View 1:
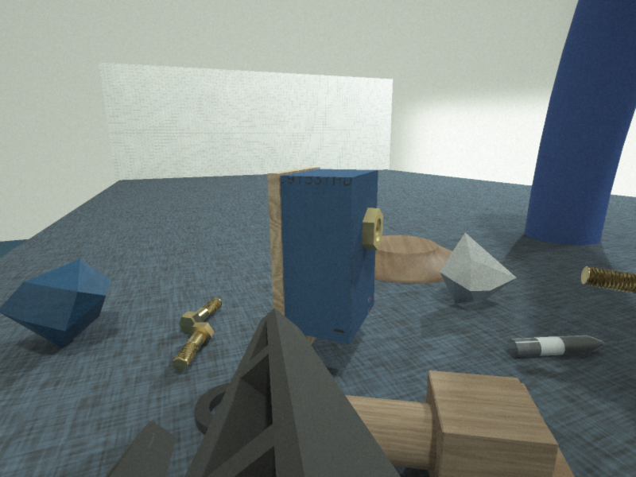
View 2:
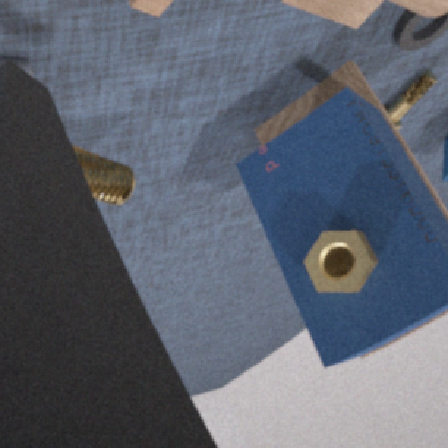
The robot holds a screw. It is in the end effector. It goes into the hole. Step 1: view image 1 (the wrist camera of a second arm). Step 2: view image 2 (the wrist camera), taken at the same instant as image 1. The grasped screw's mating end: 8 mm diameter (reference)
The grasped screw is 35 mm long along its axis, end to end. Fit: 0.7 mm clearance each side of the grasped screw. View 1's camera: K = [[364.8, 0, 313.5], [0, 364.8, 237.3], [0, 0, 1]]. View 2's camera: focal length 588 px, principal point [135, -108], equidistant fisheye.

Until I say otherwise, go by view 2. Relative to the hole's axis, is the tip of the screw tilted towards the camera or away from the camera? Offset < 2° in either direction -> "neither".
Towards

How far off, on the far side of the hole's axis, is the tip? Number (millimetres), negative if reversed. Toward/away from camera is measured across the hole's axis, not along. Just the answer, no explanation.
+8.7

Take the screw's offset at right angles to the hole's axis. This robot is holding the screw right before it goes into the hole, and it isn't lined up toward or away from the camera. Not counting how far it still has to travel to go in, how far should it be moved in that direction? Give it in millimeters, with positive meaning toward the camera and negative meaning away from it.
+8.7 mm

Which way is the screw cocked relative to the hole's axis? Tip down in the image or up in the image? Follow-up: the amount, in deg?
Down, 2°

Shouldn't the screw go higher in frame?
No

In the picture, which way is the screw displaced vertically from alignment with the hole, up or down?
Up

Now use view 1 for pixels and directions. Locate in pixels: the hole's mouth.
[378, 229]

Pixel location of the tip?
[584, 275]

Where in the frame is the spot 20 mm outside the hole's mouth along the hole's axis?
[420, 233]

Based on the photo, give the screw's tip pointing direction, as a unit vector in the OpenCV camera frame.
[-0.93, -0.15, 0.33]

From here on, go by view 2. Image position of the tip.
[120, 185]

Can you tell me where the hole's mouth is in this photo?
[337, 261]

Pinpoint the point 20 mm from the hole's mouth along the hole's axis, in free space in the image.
[308, 260]

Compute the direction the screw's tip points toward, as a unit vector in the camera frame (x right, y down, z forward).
[0.68, 0.54, 0.50]

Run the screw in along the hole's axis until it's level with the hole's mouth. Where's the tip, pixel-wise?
[315, 228]

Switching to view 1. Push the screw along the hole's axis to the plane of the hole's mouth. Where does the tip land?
[378, 253]
